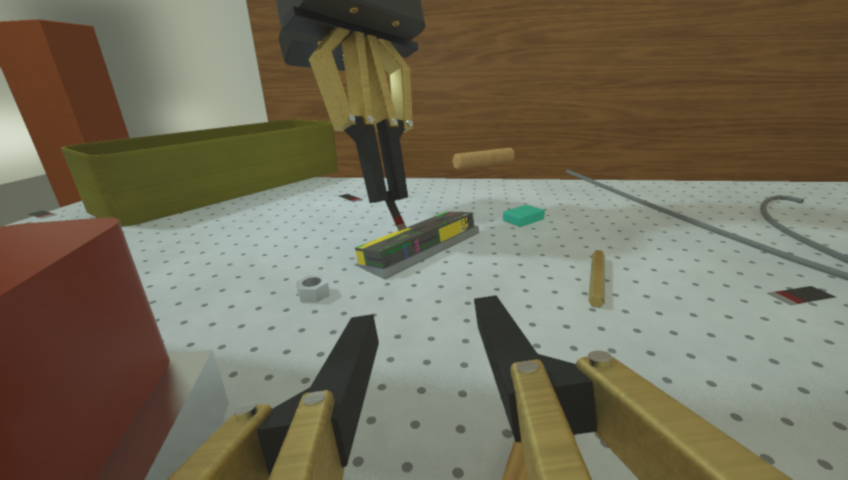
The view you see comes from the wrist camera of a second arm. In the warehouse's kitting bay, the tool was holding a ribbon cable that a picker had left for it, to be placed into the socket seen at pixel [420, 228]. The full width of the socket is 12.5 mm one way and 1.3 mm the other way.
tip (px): (402, 229)
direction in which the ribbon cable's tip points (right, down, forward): [0.41, 0.91, -0.02]
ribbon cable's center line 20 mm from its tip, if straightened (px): (397, 201)
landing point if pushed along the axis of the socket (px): (403, 231)

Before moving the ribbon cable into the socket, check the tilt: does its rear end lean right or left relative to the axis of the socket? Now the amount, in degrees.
left, 14°

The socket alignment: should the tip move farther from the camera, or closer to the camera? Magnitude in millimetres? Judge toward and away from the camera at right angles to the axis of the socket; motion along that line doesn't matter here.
Hard to tell from this view: probably between 2.0 mm closer and 11.0 mm farther. I'd look again from closer, or from another side.

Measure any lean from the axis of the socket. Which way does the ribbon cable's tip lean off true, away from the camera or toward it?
Toward

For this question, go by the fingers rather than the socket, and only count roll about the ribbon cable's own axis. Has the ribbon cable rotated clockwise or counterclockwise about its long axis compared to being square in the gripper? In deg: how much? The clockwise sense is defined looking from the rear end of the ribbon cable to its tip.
Can't tell exactly from this view: probably between 3° counterclockwise and 31° counterclockwise. I'd look again from closer, or from another side.

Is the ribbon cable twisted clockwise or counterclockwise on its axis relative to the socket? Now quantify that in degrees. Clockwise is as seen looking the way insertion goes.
Hard to tell from this view: probably between 9° counterclockwise and 37° counterclockwise. A closer look or another angle would help.
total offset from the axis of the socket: 12.1 mm
